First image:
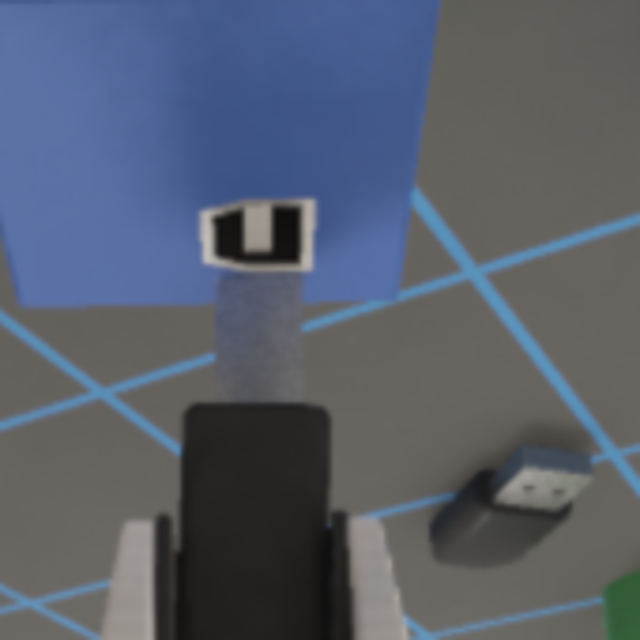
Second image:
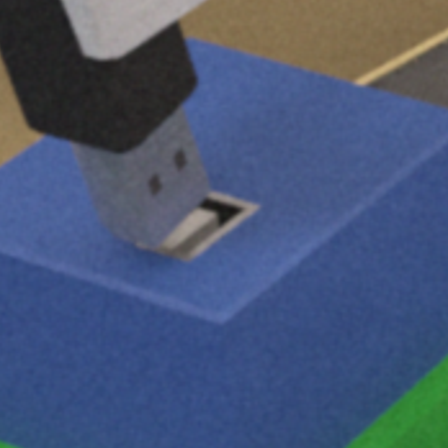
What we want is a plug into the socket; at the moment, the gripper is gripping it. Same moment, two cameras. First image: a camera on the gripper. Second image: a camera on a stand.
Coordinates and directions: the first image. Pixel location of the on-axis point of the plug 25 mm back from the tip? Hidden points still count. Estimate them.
(253, 574)
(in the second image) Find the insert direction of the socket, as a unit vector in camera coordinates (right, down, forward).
[0.02, 0.88, 0.48]
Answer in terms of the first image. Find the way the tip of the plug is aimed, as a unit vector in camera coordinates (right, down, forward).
[0.02, -0.96, 0.27]
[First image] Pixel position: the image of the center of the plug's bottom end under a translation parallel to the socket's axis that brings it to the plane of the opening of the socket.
(259, 262)
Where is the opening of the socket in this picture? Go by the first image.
(257, 236)
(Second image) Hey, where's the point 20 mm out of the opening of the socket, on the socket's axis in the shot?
(154, 26)
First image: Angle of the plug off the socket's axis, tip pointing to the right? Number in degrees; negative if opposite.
+2
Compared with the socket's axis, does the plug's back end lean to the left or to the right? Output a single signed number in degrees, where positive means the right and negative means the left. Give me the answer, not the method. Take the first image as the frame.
-2
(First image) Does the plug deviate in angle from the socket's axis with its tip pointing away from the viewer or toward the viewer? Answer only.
toward
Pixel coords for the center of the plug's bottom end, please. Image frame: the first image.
(260, 291)
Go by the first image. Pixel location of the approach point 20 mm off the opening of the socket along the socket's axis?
(262, 444)
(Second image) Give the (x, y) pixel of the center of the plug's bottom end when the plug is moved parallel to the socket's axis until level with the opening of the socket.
(156, 242)
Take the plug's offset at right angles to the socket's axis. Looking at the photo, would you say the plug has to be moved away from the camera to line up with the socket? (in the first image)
No
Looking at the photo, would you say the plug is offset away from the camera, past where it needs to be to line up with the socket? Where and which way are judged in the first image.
Yes
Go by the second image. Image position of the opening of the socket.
(183, 221)
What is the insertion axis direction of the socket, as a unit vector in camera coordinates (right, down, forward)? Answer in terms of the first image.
[-0.02, -0.90, 0.43]
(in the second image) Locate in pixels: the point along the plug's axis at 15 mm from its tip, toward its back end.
(105, 80)
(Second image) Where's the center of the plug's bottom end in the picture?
(152, 213)
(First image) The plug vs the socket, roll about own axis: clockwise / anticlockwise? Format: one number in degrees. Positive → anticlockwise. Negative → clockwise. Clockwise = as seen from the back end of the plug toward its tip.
0
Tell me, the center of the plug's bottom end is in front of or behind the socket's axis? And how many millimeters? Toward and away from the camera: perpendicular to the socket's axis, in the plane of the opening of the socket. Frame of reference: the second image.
in front, 3 mm
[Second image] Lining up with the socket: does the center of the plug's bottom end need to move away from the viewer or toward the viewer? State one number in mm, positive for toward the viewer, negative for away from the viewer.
-3
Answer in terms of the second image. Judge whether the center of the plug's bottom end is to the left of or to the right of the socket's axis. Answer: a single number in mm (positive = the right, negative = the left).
-3
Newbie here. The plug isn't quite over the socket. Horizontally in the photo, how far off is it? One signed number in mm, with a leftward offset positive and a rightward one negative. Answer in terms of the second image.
+3 mm
